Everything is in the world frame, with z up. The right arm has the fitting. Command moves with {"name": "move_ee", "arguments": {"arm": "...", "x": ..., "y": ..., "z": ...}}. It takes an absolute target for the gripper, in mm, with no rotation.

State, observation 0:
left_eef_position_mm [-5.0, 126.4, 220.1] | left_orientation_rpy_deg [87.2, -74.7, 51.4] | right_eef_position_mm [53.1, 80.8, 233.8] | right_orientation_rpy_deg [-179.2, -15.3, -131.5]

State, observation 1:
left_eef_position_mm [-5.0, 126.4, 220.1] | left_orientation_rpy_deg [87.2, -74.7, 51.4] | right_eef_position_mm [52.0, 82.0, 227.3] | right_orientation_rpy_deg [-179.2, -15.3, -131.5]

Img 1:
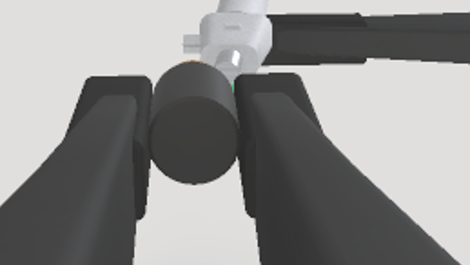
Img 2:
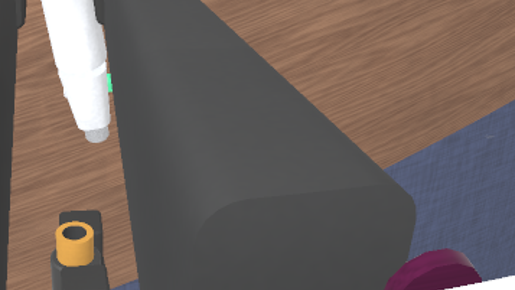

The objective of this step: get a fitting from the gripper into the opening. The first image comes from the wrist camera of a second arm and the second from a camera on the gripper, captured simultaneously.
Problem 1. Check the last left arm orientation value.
[87.2, -74.7, 51.4]
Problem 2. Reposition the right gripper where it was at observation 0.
{"name": "move_ee", "arguments": {"arm": "right", "x": 53.1, "y": 80.8, "z": 233.8}}
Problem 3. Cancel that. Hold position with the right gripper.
{"name": "move_ee", "arguments": {"arm": "right", "x": 52.0, "y": 82.0, "z": 227.3}}
